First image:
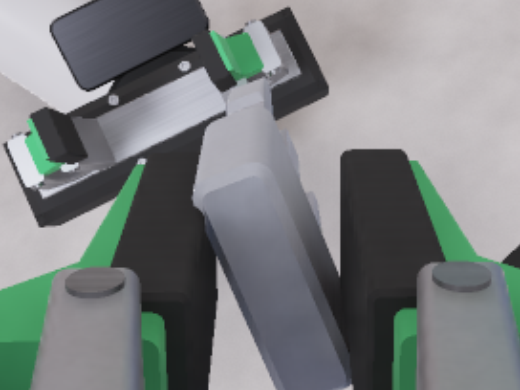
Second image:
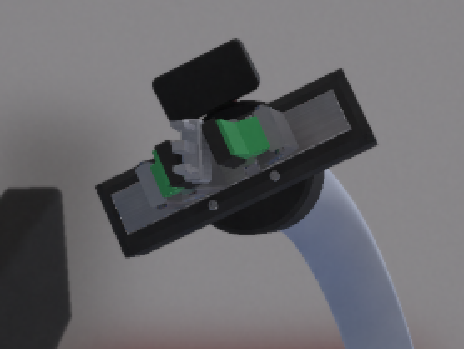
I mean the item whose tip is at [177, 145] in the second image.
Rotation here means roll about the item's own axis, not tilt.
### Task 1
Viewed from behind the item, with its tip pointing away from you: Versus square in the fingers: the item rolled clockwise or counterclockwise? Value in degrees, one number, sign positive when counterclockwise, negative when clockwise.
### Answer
20.9
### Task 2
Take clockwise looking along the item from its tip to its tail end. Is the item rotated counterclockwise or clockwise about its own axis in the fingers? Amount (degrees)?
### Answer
20.9 degrees clockwise
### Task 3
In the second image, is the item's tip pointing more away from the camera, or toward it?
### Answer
toward
